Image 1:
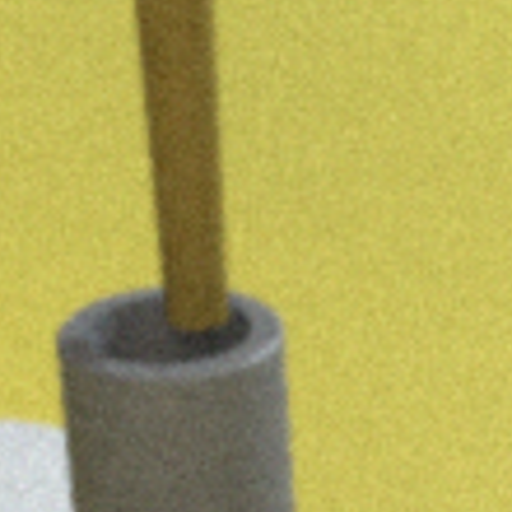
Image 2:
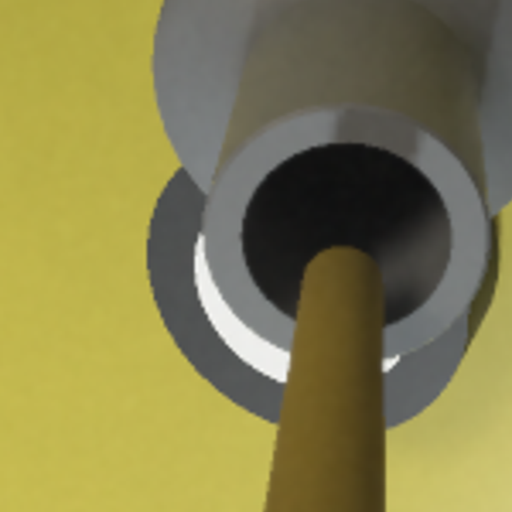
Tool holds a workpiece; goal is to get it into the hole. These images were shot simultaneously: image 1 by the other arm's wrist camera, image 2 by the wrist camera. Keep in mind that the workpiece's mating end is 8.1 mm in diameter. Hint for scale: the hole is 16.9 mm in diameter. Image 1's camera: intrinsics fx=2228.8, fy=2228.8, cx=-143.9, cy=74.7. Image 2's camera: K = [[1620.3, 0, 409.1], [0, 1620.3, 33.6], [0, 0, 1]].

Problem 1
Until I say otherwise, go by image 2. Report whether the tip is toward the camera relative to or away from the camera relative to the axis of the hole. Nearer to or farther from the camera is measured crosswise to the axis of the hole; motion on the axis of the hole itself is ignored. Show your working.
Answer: Image 2: tip at (343, 283), hole at (346, 239)
Image 1: tip at (197, 317), hole at (168, 329)
Let g be the gap along the axis, d the offset away from image 2's camera, and s the offset to the right in image 2
s ≈ 0.0 mm
In image 2 it looks 3.5 mm out along the axis: 0.44 g + 0.9 d = 3.5
In image 1 it looks 1.1 mm out along the axis: 0.91 g + 0.25 d + 0.33 s = 1.1
Solving: g = 0.2 mm, d = 3.8 mm
So: Away
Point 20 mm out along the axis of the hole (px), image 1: (154, 145)
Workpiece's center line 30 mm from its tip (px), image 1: (177, 39)
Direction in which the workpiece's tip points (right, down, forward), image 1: [0.11, 0.95, 0.29]
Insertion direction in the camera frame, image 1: [0.11, 0.95, 0.29]
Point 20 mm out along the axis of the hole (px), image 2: (336, 370)
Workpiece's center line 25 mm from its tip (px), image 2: (329, 461)
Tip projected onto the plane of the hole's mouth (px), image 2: (343, 282)
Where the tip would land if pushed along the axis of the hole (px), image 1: (197, 318)
